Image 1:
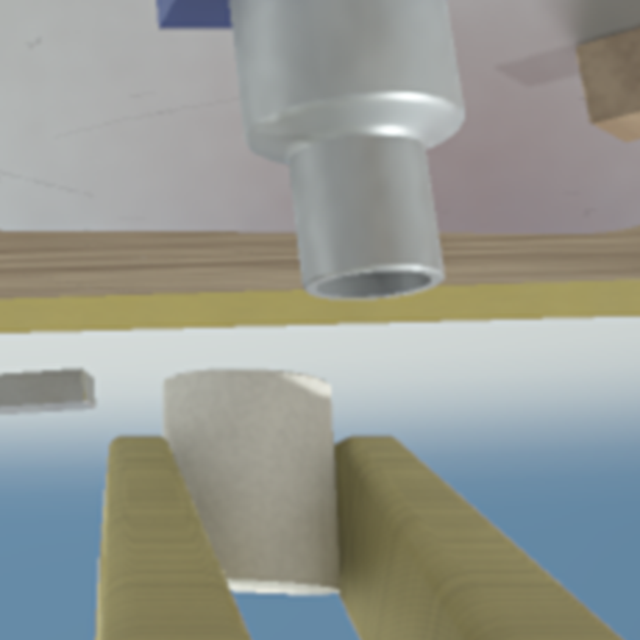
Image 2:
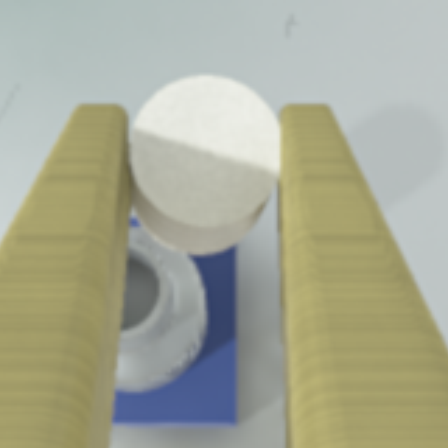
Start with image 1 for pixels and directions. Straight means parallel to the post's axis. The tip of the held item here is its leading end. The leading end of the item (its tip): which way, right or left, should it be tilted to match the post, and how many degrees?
Left, 4°

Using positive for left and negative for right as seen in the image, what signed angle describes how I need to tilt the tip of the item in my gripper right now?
4°

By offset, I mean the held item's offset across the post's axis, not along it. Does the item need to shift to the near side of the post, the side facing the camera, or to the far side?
near

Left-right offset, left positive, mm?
14.2 mm

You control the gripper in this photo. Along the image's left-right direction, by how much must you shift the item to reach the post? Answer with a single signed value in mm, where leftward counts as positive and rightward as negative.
-14.2 mm

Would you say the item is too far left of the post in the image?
Yes
